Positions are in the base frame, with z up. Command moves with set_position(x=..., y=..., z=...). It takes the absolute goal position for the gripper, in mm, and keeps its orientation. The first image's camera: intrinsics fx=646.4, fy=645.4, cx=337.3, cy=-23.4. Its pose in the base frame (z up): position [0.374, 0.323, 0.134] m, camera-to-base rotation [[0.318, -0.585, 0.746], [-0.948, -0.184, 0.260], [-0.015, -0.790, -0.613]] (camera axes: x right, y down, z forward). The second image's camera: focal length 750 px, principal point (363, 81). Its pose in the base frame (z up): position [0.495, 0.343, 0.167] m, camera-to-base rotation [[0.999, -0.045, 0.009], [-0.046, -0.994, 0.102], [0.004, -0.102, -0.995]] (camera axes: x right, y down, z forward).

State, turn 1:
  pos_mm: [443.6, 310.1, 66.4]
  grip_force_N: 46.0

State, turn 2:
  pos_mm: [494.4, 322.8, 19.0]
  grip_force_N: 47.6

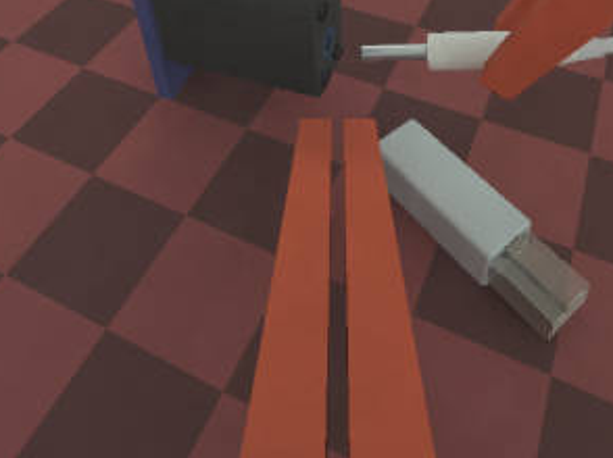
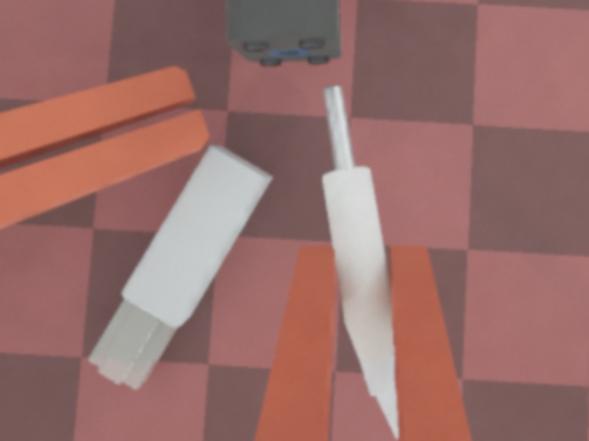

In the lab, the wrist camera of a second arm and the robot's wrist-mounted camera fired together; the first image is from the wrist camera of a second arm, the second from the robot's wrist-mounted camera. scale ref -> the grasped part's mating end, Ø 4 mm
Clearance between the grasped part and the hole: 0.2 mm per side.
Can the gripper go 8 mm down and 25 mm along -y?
set_position(x=494.4, y=297.8, z=11.0)

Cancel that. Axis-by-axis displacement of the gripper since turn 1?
[50.8, 12.7, -47.4]
